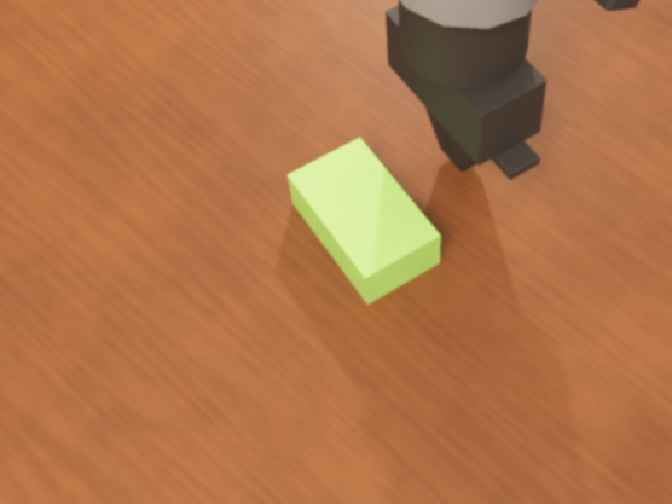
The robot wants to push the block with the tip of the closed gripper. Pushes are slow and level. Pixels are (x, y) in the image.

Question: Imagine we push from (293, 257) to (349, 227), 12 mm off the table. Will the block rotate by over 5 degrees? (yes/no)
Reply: no

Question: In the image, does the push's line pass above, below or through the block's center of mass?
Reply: Through it

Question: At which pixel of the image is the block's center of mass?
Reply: (363, 218)

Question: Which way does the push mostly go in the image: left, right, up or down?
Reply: right
